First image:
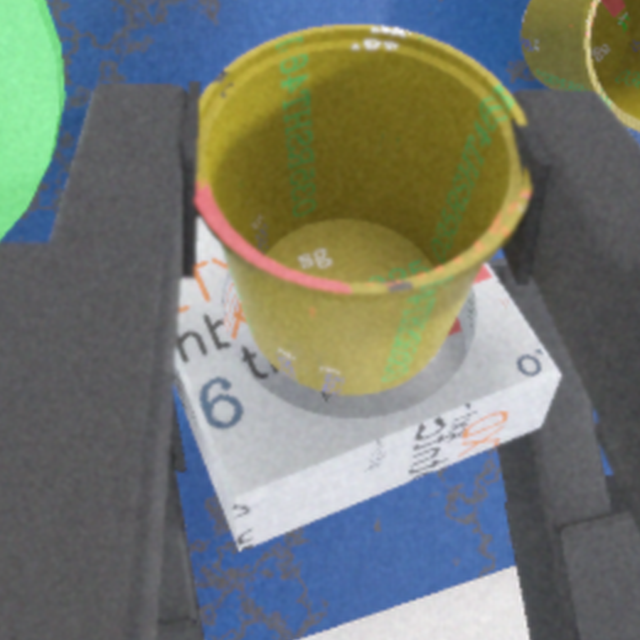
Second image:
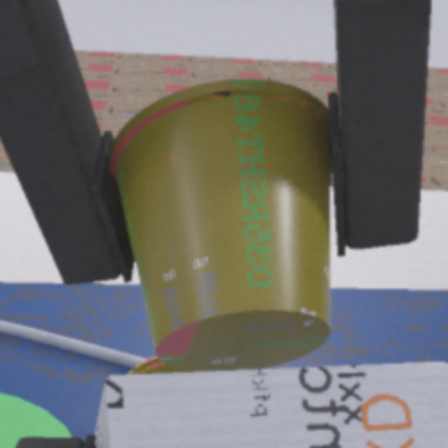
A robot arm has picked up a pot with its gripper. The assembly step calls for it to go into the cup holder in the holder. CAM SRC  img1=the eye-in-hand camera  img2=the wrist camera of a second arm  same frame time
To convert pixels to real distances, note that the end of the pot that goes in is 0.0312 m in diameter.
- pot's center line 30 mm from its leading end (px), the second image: x=225, y=193
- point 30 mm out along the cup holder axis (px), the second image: x=240, y=260
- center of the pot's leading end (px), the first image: x=346, y=300
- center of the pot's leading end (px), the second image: x=242, y=345
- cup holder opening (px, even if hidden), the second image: x=258, y=410
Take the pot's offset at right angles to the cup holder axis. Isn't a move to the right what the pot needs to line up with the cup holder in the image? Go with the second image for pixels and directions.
Yes
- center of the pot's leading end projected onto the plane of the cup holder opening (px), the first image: x=344, y=335
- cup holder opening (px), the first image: x=347, y=300
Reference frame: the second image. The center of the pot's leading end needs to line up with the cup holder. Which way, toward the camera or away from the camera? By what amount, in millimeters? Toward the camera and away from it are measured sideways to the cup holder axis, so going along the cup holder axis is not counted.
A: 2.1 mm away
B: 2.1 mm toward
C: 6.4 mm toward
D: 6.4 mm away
D
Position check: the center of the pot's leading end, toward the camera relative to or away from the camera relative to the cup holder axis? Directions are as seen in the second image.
toward
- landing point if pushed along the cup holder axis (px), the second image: x=248, y=402
